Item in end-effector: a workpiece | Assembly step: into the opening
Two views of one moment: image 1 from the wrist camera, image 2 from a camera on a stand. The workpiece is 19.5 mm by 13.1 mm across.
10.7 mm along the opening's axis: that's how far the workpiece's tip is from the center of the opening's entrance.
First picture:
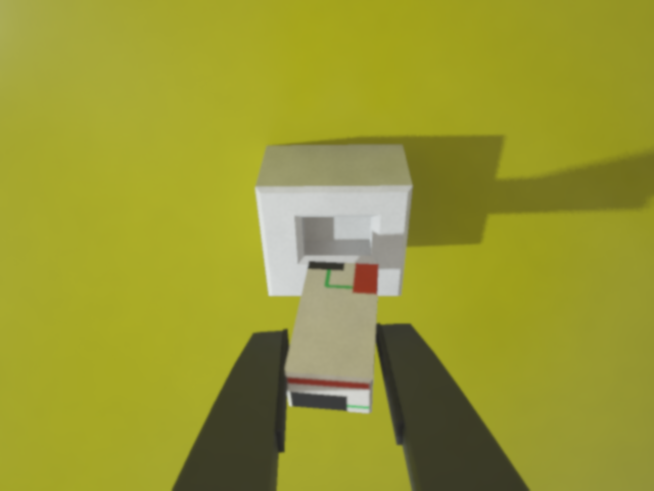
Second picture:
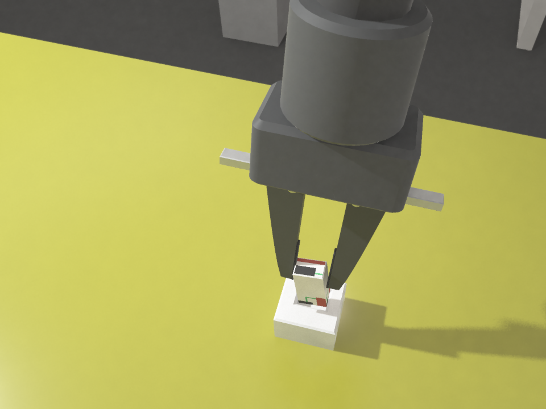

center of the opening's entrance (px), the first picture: [337, 240]
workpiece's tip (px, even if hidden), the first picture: [344, 277]
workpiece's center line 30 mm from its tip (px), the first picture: [333, 363]
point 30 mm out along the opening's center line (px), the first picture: [337, 312]
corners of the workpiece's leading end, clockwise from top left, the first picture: [312, 261], [376, 264], [375, 294], [314, 290]
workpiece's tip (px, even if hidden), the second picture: [314, 296]
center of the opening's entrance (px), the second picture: [313, 297]
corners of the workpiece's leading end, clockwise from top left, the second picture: [303, 287], [329, 291], [325, 306], [300, 302]
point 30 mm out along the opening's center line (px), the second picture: [314, 275]
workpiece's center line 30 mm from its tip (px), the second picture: [310, 274]
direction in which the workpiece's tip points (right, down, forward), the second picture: [0.14, 0.62, 0.77]
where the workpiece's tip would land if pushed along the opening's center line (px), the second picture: [314, 304]
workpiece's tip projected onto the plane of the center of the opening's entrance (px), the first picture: [343, 254]
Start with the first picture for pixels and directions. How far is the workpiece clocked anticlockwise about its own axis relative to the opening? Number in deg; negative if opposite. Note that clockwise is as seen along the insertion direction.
1
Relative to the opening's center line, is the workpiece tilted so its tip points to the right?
yes
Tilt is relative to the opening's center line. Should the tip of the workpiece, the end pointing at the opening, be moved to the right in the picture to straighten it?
No
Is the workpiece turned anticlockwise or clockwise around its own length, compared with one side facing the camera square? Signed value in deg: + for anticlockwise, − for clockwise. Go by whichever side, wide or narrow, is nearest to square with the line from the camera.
6
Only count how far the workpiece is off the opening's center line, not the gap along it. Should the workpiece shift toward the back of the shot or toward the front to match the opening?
Toward the front
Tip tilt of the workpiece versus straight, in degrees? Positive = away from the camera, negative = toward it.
-2°
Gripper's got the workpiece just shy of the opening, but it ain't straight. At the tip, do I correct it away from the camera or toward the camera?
Away
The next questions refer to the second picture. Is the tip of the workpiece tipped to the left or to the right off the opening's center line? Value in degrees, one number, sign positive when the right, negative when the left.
6
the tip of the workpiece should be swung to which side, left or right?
left
